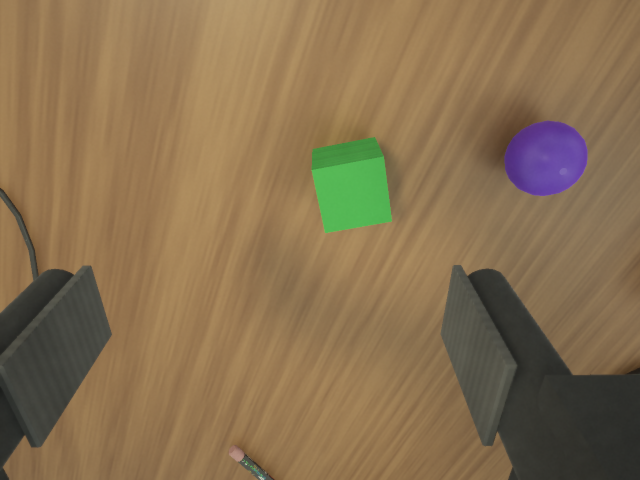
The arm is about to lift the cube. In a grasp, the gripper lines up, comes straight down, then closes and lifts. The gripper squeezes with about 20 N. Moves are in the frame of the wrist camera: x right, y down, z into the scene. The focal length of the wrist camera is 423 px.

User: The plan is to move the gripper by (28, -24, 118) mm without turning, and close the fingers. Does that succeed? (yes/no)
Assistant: no

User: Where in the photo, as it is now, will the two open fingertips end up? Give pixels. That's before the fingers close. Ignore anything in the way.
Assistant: (270, 223) and (432, 223)

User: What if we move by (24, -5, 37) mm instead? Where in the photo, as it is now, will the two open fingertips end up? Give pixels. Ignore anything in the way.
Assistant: (228, 269) and (483, 268)

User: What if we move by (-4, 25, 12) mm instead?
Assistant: (112, 384) and (419, 384)
